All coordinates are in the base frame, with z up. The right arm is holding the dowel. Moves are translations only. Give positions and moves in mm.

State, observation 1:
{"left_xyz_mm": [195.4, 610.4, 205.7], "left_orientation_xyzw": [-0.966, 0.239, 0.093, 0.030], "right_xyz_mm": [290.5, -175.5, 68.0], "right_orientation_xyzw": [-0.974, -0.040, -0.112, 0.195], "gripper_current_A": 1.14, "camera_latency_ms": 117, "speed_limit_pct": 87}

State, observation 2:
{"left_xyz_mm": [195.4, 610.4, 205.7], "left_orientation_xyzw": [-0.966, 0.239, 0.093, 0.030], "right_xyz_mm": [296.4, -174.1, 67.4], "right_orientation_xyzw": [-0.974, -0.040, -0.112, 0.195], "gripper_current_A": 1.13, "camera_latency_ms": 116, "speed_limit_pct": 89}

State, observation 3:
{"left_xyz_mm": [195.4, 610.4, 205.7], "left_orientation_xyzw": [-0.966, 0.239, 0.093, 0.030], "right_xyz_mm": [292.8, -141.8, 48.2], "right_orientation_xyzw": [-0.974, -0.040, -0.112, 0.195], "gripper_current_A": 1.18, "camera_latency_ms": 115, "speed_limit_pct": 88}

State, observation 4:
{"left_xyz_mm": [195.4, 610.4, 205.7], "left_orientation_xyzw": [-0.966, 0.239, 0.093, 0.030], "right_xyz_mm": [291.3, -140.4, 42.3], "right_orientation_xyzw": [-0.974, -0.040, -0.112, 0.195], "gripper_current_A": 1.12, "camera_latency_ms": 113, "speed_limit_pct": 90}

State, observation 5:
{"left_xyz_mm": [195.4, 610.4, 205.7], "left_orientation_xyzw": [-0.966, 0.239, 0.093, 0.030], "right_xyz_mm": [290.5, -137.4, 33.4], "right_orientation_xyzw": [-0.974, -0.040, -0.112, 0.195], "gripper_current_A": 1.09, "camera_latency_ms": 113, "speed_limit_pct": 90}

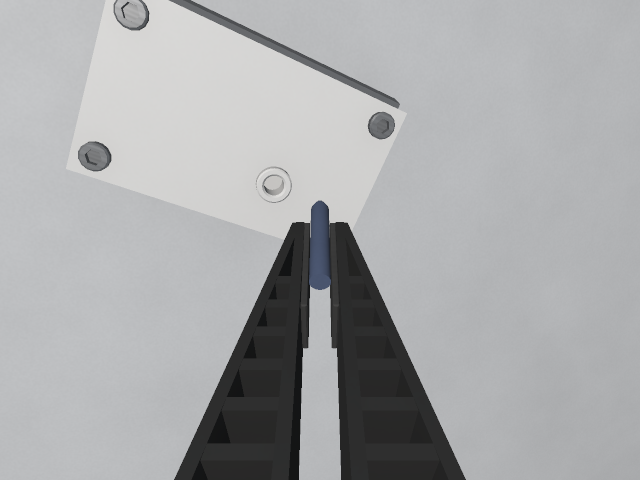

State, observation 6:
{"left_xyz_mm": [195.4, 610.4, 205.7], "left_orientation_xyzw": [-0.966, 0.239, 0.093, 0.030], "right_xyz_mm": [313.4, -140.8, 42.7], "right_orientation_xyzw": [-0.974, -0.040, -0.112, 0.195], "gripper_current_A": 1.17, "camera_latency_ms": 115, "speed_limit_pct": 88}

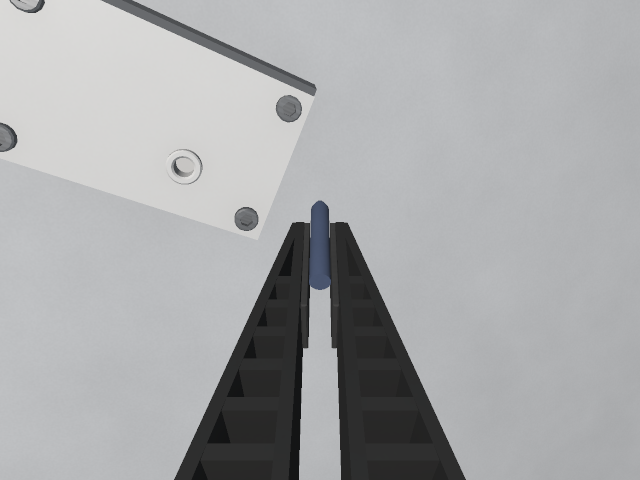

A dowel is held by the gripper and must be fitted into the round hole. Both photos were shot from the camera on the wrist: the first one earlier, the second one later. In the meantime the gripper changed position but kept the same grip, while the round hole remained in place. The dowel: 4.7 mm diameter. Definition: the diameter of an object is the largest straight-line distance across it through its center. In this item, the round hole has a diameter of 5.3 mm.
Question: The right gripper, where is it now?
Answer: [313.4, -140.8, 42.7]
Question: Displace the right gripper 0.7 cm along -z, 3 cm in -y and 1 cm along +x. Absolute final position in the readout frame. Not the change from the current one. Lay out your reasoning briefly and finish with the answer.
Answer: Now at [313.4, -140.8, 42.7]
Move by [10.0, -30.0, -7.0]
x: 313.4 + 10.0 = 323.4
y: -140.8 - 30.0 = -170.8
z: 42.7 - 7.0 = 35.7
=> [323.4, -170.8, 35.7]
